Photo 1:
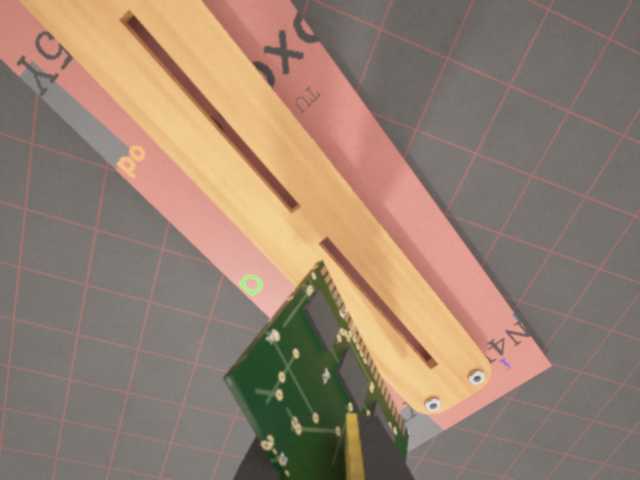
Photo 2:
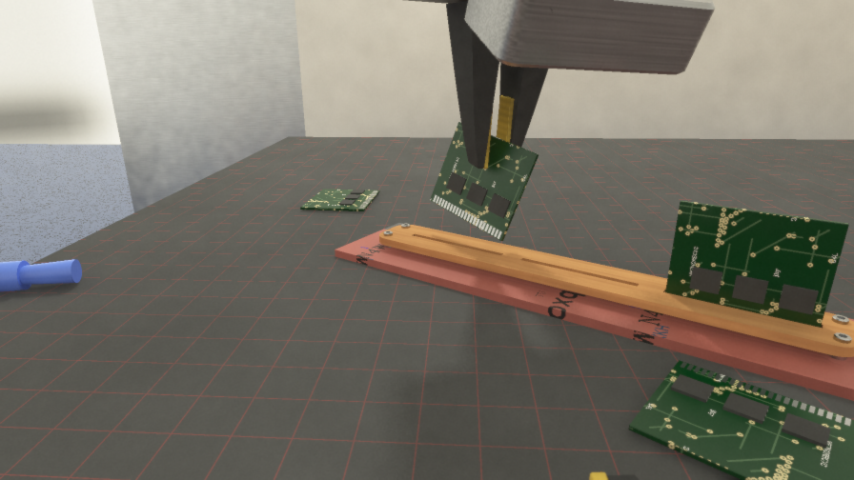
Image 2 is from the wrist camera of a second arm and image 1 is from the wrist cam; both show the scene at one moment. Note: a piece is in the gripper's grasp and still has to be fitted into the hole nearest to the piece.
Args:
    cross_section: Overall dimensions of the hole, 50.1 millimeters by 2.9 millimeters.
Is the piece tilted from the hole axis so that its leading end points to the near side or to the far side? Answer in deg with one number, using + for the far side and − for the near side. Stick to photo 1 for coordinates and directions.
9.0

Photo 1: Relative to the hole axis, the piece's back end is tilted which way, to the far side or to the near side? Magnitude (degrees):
near side, 9.0°

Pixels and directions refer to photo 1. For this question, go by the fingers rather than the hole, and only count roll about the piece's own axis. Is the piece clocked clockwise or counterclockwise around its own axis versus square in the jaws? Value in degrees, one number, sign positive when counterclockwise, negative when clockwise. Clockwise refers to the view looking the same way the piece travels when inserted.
26.1

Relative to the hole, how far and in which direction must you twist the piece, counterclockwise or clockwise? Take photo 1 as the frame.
Twist it 11.3° counterclockwise.

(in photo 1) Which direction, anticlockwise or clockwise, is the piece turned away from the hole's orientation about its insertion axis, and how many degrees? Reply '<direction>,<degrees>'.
clockwise,11.3

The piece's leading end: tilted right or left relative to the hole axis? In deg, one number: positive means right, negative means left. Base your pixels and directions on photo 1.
18.3

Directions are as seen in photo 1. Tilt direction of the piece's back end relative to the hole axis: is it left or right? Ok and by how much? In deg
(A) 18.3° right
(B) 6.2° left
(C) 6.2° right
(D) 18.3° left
D

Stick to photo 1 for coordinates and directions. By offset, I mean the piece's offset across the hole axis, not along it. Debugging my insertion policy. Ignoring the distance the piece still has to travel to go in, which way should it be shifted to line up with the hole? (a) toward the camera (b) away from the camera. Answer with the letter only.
a

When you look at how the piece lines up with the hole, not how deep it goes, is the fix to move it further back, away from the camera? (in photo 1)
No

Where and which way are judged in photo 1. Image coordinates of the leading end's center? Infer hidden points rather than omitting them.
[365, 350]

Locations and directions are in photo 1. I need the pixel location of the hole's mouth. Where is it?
[383, 308]

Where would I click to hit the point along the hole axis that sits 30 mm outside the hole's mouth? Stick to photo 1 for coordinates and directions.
[416, 394]

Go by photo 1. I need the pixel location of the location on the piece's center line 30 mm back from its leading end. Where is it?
[332, 452]

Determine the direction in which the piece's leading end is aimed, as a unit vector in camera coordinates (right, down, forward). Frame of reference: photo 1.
[0.29, -0.32, 0.90]

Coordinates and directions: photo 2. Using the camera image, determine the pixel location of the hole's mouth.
[455, 244]

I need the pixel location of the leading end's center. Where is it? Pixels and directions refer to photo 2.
[464, 219]

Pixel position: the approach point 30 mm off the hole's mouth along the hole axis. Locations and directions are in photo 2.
[456, 183]

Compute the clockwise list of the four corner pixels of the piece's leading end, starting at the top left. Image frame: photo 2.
[430, 200], [432, 200], [502, 240], [500, 240]

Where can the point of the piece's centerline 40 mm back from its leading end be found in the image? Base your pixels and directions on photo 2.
[494, 141]

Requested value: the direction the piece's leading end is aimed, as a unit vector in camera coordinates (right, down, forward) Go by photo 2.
[-0.34, 0.90, 0.26]

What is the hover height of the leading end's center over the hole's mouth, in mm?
10.3 mm

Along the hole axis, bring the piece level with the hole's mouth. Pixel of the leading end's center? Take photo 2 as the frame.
[463, 239]

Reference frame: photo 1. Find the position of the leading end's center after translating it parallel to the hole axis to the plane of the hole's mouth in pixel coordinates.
[358, 325]

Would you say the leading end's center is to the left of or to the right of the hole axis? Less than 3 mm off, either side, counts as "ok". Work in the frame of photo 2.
right

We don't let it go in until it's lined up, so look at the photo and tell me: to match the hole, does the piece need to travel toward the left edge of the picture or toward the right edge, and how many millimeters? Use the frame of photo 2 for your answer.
Toward the left edge, 4.1 mm

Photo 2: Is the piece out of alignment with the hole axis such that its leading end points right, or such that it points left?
left
